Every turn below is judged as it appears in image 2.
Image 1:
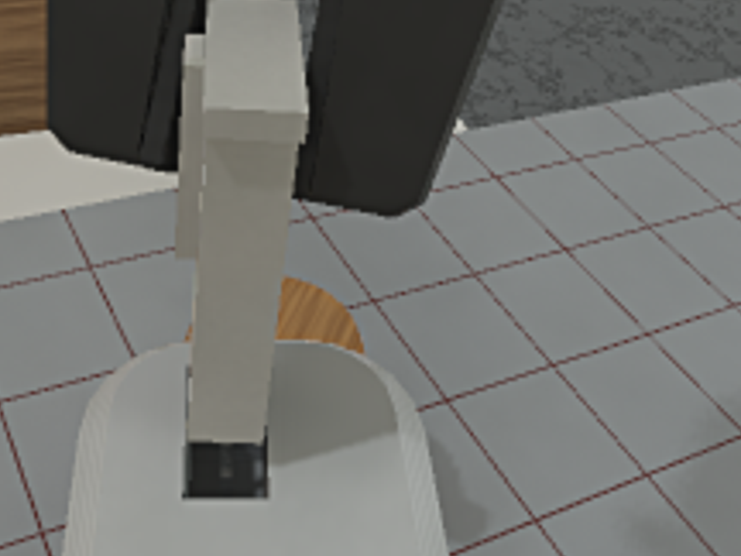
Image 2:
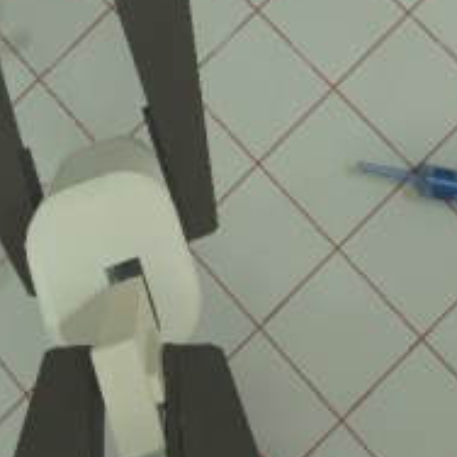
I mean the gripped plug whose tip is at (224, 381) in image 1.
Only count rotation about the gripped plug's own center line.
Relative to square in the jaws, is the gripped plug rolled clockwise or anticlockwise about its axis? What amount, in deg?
Anticlockwise, 18°
